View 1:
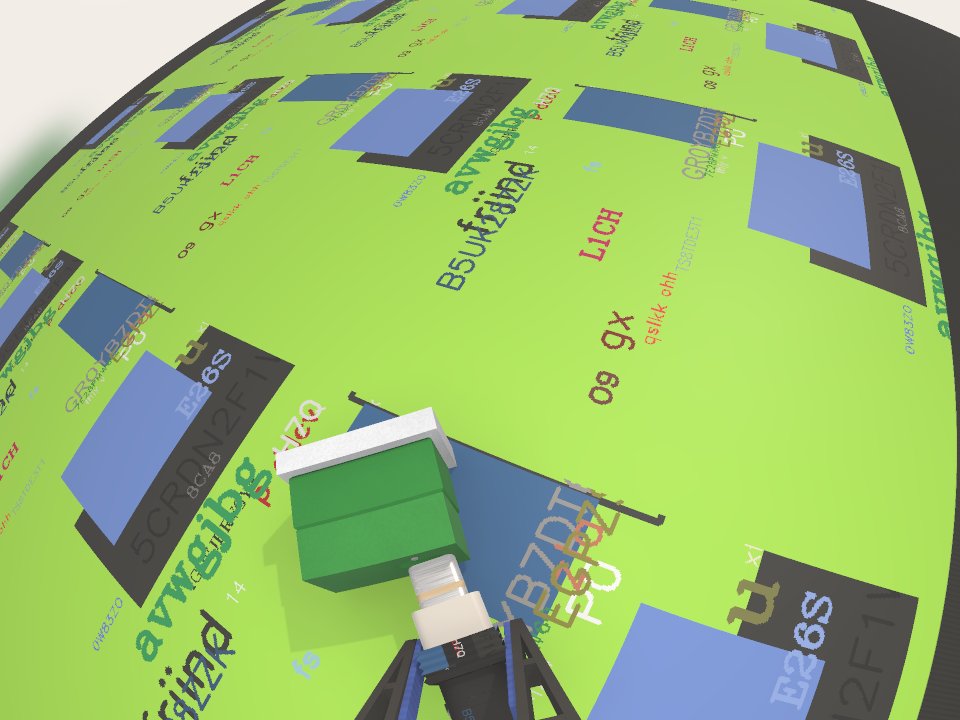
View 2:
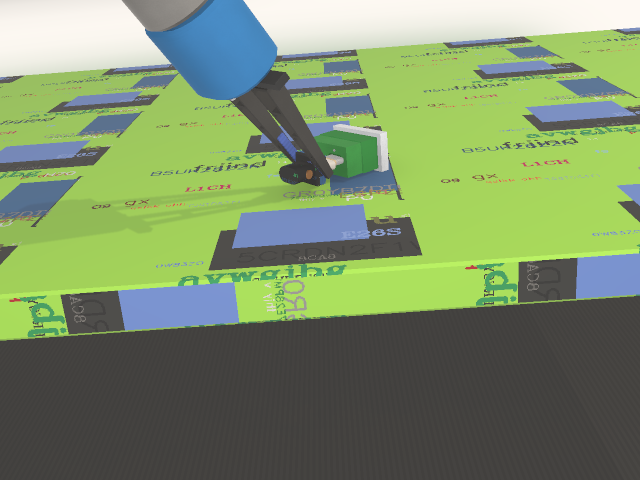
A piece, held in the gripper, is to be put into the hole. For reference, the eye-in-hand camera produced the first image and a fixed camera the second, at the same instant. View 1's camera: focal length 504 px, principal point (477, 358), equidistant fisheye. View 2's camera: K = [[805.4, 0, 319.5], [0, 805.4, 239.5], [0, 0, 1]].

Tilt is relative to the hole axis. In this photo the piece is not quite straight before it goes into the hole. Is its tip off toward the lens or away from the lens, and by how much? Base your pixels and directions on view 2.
Away from the lens, 6°
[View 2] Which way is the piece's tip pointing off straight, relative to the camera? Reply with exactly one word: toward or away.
away
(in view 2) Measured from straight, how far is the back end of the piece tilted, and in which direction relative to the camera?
6°, toward the camera
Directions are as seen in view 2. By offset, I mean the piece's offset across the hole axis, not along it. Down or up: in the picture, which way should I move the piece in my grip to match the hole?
up
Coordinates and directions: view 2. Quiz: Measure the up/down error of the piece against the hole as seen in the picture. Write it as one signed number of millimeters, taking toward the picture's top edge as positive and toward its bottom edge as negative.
-1.7 mm
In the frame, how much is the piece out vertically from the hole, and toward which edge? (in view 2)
1.7 mm, toward the bottom edge
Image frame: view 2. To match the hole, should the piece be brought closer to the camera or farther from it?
Farther
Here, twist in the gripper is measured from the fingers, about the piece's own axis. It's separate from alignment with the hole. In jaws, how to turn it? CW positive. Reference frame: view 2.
-5°
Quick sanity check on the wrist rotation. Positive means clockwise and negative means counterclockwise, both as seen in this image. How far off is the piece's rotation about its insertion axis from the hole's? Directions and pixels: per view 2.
6°
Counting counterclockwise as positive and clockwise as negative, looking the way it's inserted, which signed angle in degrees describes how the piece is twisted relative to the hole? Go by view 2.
-6°
